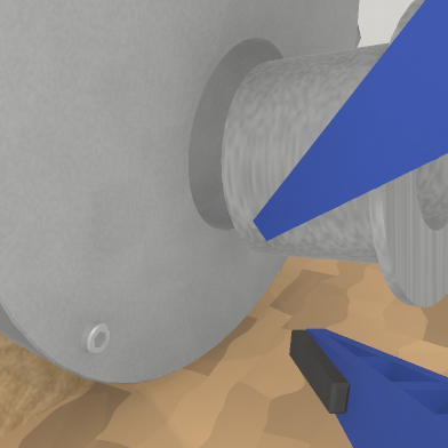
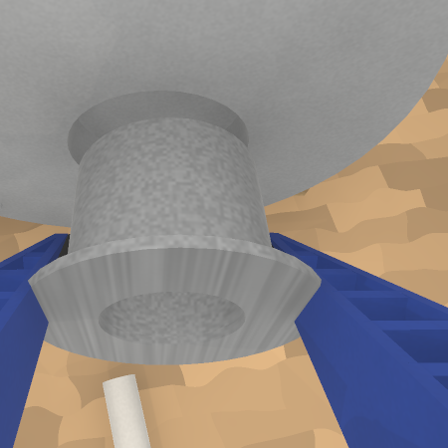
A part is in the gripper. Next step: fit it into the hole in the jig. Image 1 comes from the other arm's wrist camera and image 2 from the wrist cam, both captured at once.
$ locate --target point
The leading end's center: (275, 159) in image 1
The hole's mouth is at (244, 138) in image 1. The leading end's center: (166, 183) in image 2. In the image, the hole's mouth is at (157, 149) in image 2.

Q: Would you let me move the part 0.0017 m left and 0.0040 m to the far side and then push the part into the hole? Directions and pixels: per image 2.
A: No. That move goes the wrong way. Tilt the part's back end 11° to the far side, pivoting on its leading end. Move the part 0.0017 m left and 0.0040 m to the near side. Then guide it straight in.
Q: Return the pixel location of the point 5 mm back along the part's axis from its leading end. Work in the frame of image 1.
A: (297, 159)
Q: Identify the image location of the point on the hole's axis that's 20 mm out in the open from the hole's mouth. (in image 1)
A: (335, 153)
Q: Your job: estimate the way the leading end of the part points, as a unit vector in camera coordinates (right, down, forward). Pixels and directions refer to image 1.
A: [-0.70, -0.10, 0.70]
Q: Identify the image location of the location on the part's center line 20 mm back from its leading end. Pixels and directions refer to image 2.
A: (169, 261)
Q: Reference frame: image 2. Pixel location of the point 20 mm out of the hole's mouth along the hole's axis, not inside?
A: (159, 232)
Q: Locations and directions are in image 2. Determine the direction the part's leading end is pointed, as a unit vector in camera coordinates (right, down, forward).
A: [0.00, -0.80, 0.60]
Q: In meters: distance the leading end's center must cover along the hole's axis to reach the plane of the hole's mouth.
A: 0.0066 m
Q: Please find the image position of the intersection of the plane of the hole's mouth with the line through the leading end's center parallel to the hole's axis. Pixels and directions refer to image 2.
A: (165, 158)
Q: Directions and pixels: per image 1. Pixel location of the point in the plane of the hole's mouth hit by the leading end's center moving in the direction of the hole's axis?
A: (247, 154)
